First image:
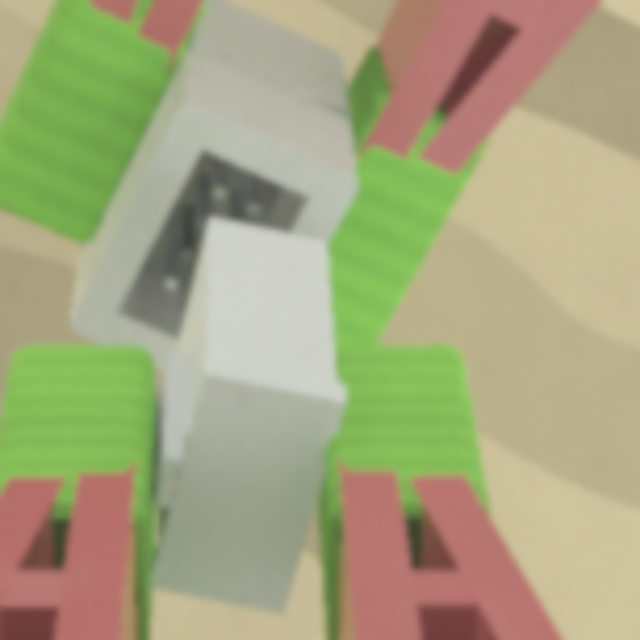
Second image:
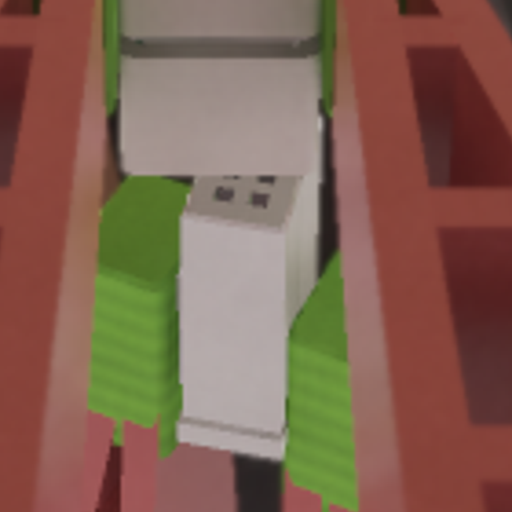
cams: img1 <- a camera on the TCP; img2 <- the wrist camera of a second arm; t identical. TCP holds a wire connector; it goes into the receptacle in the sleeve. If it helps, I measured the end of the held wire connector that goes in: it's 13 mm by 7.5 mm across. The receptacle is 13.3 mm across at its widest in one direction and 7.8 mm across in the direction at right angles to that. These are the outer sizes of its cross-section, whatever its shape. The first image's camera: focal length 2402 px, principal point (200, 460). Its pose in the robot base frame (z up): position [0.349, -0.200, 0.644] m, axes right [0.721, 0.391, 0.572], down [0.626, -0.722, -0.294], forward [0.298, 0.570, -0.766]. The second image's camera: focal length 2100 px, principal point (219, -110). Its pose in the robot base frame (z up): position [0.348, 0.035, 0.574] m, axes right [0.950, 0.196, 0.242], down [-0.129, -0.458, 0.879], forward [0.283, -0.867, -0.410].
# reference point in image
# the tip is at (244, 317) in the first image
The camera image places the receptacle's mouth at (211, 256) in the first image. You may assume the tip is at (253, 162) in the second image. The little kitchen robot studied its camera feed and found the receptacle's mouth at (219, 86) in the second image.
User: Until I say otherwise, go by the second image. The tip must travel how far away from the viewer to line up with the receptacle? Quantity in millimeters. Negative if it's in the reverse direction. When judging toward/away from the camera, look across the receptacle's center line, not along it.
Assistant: 0.0
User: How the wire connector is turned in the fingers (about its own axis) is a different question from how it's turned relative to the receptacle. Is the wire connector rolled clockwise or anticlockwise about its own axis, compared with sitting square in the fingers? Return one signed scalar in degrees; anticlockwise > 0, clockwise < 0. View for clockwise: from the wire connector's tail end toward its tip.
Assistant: -13.3
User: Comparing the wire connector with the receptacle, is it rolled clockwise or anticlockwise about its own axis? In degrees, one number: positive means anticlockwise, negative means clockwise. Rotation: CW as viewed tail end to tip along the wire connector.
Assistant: 13.2
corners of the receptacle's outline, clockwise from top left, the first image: (202, 148), (309, 197), (220, 358), (116, 313)
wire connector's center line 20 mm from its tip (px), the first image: (245, 477)
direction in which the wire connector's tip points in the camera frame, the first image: [0.01, -0.51, 0.86]
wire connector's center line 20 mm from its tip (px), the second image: (250, 359)
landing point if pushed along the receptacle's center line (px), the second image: (253, 87)
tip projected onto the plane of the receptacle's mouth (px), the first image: (244, 269)
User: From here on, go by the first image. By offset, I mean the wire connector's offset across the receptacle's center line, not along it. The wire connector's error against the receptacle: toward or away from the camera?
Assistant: Away
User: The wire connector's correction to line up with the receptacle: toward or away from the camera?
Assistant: Toward
